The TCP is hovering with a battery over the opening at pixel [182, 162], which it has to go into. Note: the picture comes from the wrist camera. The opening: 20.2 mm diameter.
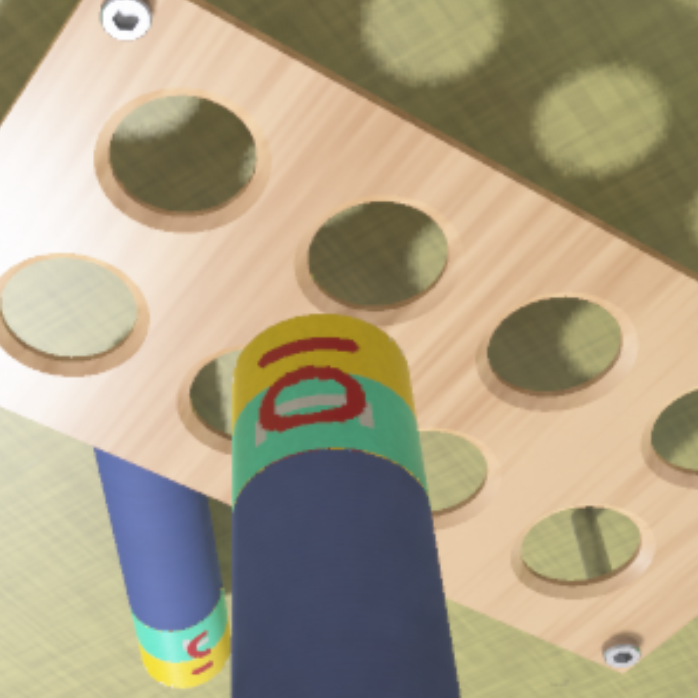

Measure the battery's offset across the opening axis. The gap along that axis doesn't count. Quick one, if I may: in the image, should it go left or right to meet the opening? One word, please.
left
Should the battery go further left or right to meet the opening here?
left
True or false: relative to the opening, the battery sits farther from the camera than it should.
False
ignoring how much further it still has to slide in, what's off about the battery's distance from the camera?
it's too close
